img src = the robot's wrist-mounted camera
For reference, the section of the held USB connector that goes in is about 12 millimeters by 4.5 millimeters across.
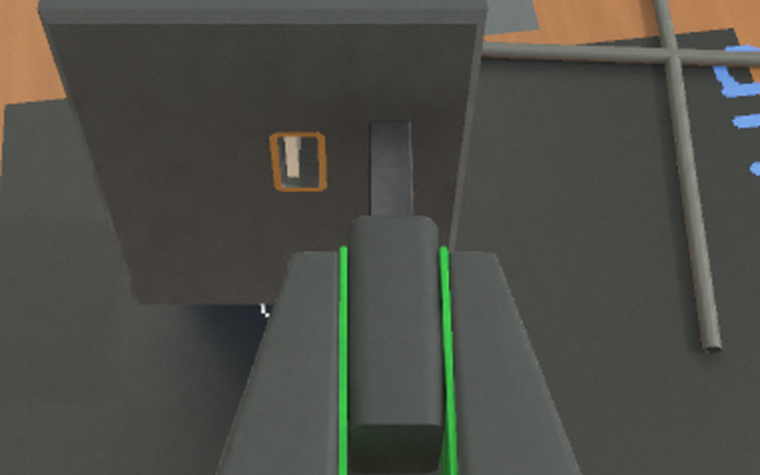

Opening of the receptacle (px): (299, 162)
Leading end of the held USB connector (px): (388, 148)
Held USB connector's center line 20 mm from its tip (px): (392, 320)
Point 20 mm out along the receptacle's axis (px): (293, 323)
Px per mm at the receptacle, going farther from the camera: 4.2
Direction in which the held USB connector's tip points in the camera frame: [0.00, -0.78, 0.62]
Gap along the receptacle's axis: 0.0039 m
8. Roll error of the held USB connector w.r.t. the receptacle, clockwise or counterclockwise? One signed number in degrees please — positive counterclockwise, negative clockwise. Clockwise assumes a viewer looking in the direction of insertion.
0
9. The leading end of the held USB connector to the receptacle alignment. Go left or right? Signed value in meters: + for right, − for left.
-0.0103
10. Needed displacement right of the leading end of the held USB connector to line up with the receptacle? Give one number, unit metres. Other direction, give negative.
-0.0103
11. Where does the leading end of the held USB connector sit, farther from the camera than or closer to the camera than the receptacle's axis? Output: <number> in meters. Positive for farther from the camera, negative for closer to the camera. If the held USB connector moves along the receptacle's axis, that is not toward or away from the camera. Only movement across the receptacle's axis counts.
-0.0103
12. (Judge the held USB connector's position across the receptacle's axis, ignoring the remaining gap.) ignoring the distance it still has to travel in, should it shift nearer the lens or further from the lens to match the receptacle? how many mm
further from the lens, 10.3 mm
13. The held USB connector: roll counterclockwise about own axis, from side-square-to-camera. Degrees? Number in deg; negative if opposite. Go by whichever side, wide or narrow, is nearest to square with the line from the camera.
-2
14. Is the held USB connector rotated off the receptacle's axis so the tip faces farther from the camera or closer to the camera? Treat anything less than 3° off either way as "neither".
neither
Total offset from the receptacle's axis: 0.0146 m
